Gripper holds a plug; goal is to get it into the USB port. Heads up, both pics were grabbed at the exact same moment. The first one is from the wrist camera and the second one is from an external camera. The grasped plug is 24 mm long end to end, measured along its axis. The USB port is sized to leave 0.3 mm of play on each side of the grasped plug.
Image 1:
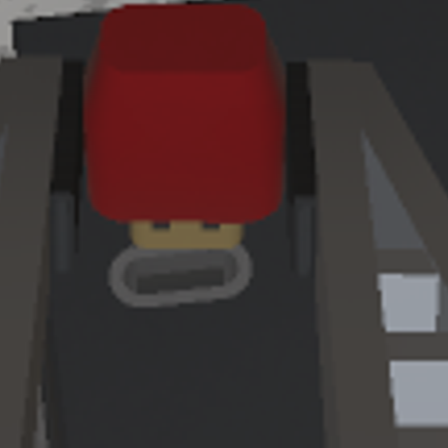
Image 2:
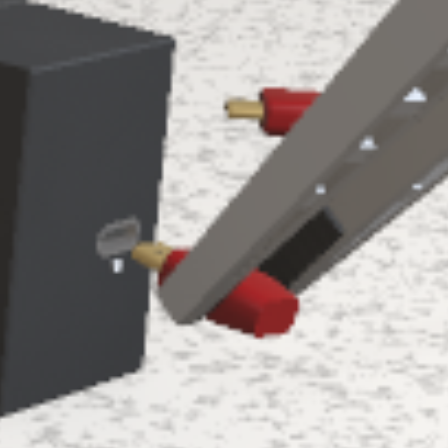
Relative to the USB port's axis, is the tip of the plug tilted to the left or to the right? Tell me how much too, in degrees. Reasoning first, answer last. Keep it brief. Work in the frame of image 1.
Tip at (186, 236)
20 mm back along its center line: (183, 76)
If it were straight, that would be at (191, 121)
The difference has a component of 8.9 px to the left
At about 14.59 px/mm, that's 8.9 / 14.59 = 0.6 mm
Its back end leans asin(0.6 / 20) = 2° that way, so its tip points to the right
So: 2° right
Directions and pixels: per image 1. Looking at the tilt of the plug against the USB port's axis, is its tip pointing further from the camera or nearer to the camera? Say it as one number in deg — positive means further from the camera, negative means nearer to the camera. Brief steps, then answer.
If it were straight, the plug would be seen about 23° from end-on
It's seen about 33° from end-on
Its back end leans 33 - 23 = 10° further from the camera, so its tip points nearer to the camera
So: -10
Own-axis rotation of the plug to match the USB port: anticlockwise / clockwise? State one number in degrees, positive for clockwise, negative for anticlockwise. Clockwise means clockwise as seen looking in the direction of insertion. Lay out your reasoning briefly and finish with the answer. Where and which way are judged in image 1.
Across its tip, its midline runs from (131, 236) to (241, 236)
Matched to the USB port, that would run from (131, 242) to (240, 230)
So it's rolled about 8° clockwise
So: -8
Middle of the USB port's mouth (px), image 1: (180, 272)
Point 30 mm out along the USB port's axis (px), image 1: (186, 100)
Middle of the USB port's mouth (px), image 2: (118, 237)
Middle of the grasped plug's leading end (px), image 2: (146, 250)
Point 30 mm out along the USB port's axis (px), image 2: (285, 285)
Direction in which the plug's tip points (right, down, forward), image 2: [-0.75, -0.39, 0.54]
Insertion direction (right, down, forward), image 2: [-0.78, -0.22, 0.59]
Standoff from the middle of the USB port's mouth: 5.5 mm
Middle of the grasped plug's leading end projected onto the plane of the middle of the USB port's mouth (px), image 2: (116, 241)
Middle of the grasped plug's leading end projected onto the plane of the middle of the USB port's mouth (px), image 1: (185, 264)
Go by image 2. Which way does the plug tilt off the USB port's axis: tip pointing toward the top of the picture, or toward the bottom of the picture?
Up
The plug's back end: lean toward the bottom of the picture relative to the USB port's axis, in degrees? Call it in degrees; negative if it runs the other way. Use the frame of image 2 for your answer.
10
